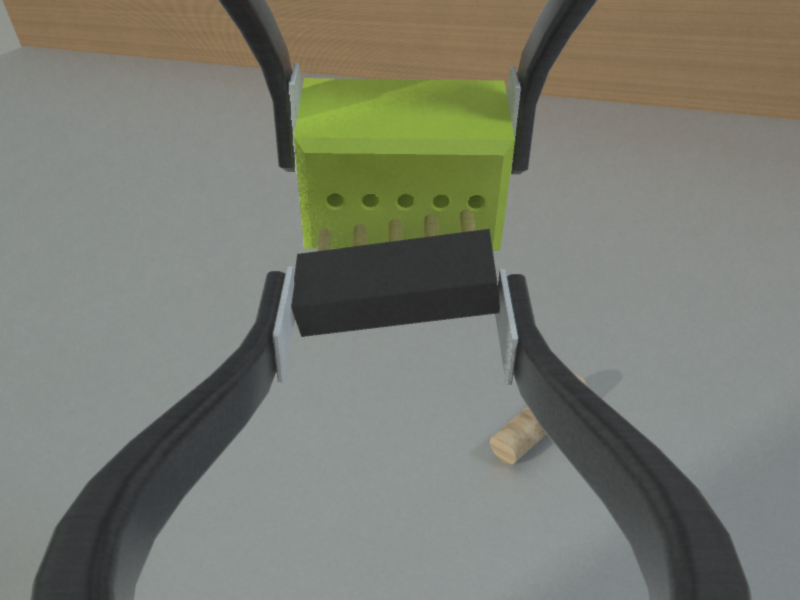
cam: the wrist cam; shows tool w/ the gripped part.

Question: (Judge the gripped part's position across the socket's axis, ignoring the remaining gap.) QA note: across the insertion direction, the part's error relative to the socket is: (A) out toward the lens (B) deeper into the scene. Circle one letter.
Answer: B

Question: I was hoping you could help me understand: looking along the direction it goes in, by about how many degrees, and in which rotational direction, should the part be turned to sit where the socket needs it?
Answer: 9.8° clockwise

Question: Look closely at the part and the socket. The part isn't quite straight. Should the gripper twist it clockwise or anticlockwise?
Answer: clockwise

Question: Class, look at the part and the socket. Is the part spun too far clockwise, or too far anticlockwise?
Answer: anticlockwise

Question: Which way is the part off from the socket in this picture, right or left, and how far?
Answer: Left, 2.3 mm

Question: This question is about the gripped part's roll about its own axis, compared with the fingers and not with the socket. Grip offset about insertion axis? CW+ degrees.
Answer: -9.8°

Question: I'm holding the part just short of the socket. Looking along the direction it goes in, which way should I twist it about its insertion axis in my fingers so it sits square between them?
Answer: Clockwise
